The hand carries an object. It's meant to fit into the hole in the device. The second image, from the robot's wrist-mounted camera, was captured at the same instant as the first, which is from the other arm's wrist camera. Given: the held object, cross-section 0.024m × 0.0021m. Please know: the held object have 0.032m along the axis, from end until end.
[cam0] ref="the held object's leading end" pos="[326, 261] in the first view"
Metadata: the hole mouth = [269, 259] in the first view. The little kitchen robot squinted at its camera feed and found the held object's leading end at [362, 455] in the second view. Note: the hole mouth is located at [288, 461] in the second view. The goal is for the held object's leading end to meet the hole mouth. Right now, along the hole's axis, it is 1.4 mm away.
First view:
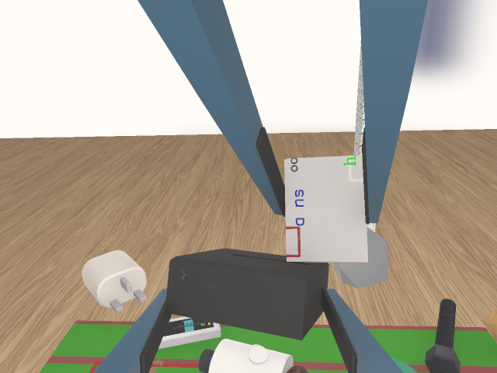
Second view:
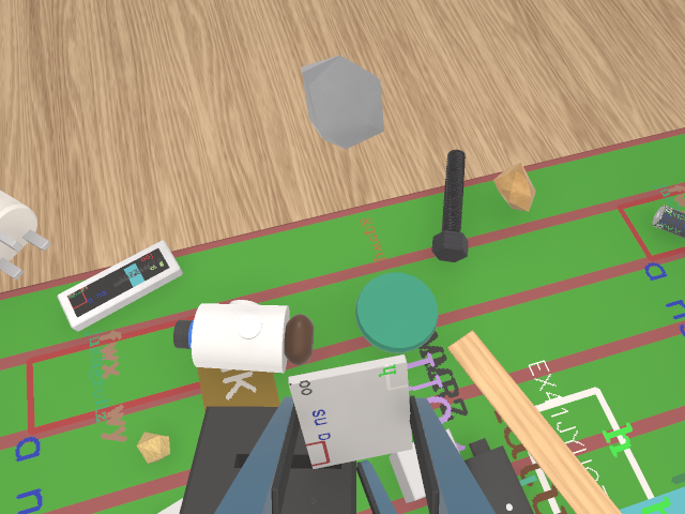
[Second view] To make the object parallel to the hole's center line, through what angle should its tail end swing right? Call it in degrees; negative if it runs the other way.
+6

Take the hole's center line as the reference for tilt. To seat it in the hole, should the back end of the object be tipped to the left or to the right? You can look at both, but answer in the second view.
right

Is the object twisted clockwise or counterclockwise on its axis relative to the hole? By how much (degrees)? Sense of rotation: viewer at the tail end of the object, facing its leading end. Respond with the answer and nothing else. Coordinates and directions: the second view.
9 degrees counterclockwise

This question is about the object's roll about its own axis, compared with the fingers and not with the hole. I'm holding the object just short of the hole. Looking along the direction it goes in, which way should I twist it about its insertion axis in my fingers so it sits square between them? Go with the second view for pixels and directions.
Clockwise

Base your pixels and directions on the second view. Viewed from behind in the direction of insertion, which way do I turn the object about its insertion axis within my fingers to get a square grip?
Clockwise

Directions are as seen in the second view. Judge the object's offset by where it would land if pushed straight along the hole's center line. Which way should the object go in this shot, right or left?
It should go left.
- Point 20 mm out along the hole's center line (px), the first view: [274, 196]
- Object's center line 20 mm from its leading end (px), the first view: [324, 195]
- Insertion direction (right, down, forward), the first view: [-0.08, 1.00, -0.06]
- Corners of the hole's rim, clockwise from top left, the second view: [236, 453], [341, 454], [341, 468], [233, 467]
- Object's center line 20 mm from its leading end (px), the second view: [353, 404]
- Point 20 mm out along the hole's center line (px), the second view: [281, 411]
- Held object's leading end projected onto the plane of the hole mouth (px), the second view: [362, 458]
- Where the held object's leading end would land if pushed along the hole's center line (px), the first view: [326, 266]

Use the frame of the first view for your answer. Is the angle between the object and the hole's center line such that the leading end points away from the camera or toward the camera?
Toward

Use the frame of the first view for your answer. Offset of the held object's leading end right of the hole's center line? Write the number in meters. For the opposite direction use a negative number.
+0.017

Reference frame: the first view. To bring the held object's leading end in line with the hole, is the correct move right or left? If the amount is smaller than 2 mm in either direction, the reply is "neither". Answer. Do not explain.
Left
